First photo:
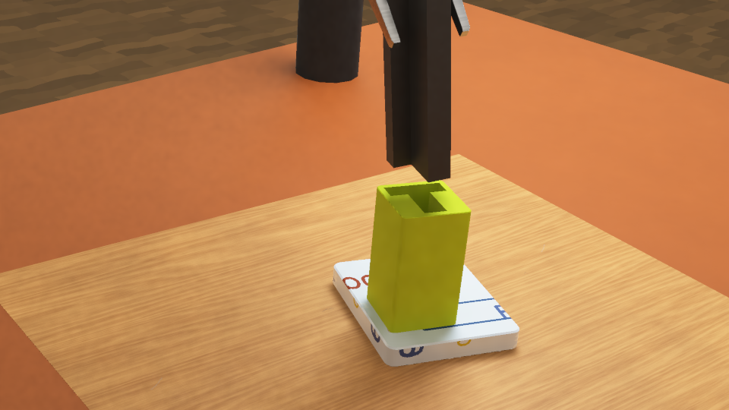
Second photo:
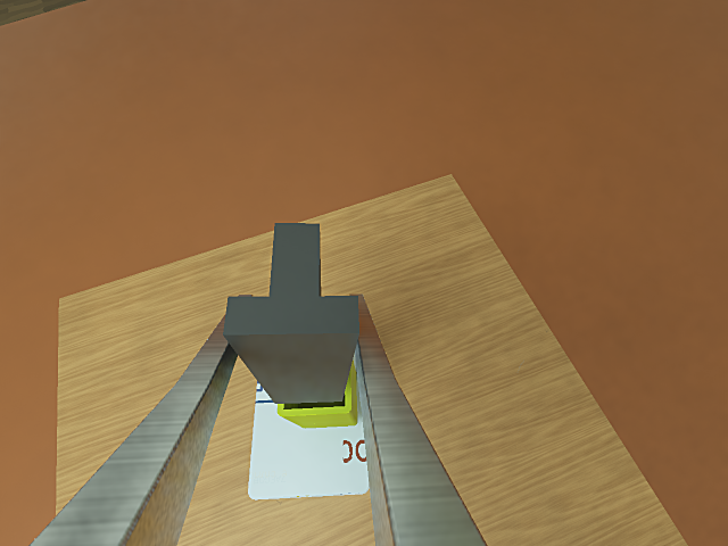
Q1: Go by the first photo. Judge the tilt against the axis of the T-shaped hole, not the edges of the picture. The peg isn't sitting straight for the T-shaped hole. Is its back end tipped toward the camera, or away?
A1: Toward

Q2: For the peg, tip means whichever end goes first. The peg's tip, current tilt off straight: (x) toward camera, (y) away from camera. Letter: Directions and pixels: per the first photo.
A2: y

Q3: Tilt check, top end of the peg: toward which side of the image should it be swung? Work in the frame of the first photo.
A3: Right

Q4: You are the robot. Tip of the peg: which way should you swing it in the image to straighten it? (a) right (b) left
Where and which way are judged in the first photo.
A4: b
